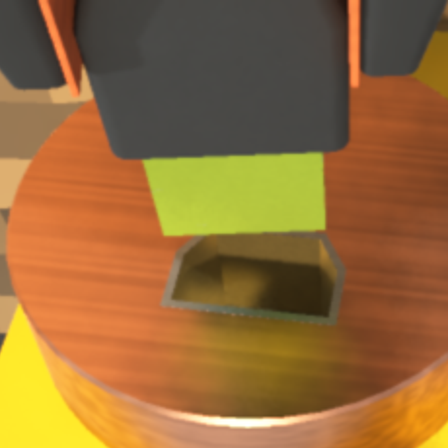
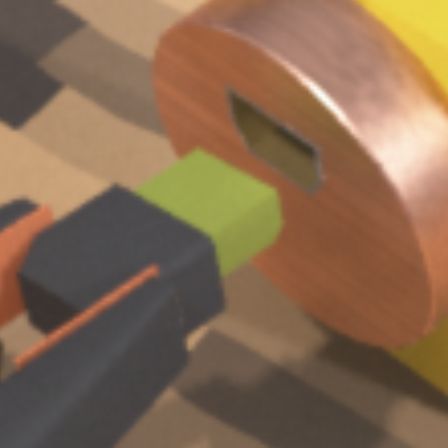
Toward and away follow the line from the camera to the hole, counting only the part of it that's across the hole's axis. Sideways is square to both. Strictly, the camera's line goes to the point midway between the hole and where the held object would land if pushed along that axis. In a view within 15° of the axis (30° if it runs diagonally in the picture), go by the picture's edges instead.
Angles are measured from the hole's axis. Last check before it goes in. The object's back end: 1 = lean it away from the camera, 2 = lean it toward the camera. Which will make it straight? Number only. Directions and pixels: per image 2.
1
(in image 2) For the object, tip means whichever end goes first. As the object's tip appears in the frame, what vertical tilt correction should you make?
Tip tilted up
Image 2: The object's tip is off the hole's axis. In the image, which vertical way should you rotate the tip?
Up
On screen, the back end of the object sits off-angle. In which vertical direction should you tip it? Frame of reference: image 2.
Down
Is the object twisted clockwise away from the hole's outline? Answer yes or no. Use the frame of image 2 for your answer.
No
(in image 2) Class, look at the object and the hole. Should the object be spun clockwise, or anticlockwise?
clockwise
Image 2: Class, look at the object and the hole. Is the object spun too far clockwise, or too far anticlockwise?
anticlockwise
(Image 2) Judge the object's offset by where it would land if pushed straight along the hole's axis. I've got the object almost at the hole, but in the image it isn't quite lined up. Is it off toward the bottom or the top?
bottom
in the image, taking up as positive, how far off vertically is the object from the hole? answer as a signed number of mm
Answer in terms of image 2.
-3 mm
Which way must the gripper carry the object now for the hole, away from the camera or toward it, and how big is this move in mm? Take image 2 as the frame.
Toward the camera, 2 mm.
